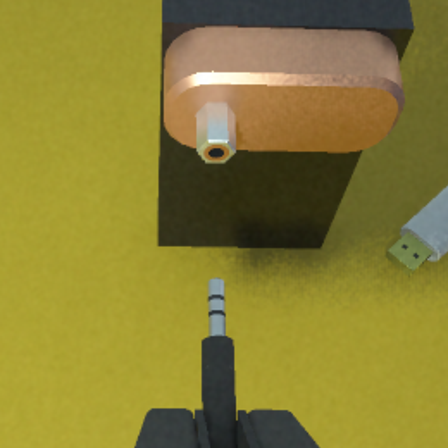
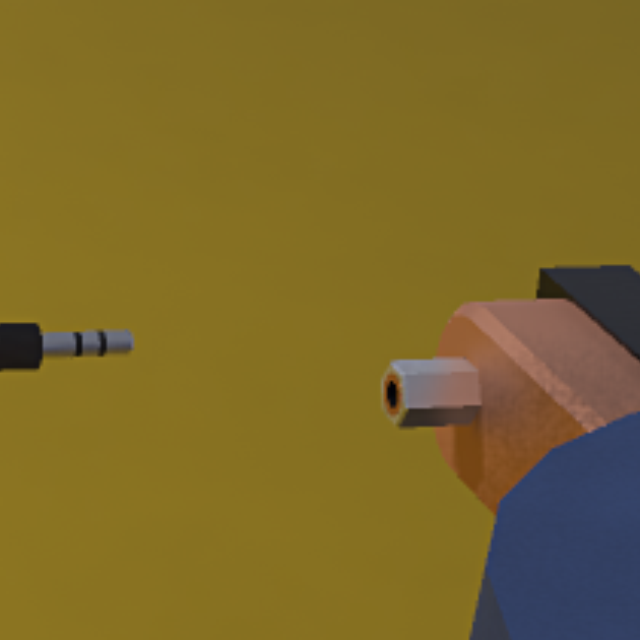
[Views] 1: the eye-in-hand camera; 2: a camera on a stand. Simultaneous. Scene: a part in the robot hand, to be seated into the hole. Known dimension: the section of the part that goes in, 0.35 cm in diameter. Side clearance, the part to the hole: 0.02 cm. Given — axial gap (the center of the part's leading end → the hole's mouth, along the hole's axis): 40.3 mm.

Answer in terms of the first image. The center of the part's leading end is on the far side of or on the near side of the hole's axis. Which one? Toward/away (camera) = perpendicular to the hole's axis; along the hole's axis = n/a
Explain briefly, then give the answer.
The first image: tip at x=215, y=280, hole at x=216, y=152
The second image: tip at x=130, y=342, hole at x=392, y=394
Let g be the gap along the axis, d the offset away from the first image's camera, and s the offset to the right in the first image
s ≈ -0.9 mm
In the first image it looks 25.6 mm out along the axis: 0.78 g + 0.63 d = 25.6
In the second image it looks -8.9 mm across the axis (down is positive): 0.94 d + 0.34 s = -8.9
Solving: g = 40.2 mm, d = -9.1 mm
So: Near side
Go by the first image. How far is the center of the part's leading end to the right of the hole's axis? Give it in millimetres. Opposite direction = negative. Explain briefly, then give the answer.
Tip at x=215, y=280, hole at x=216, y=152
Gap along the axis ≈ 40.3 mm
Pushed straight in, it lands at x=212, y=127
Its miss has a component of 3.7 px left
Scale that way ≈ 4.24 px/mm
Offset = 3.7 / 4.24 = 0.9 mm
So: -0.9
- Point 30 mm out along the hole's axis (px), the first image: x=219, y=260
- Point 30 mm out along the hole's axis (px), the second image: x=197, y=403
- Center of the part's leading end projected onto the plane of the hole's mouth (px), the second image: x=395, y=331
